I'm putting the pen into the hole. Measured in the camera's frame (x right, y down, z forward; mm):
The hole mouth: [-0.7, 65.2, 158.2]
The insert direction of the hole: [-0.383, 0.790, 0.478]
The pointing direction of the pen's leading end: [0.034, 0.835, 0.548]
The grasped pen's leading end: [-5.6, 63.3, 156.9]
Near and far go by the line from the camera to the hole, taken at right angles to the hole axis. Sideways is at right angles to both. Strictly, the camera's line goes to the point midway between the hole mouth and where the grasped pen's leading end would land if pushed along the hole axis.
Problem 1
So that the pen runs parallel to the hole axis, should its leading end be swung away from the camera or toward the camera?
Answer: toward

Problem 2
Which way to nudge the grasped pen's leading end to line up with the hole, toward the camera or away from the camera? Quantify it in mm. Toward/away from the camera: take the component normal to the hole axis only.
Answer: away, 2 mm

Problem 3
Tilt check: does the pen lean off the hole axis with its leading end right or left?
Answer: right

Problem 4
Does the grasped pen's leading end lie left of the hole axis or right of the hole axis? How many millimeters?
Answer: left, 5 mm
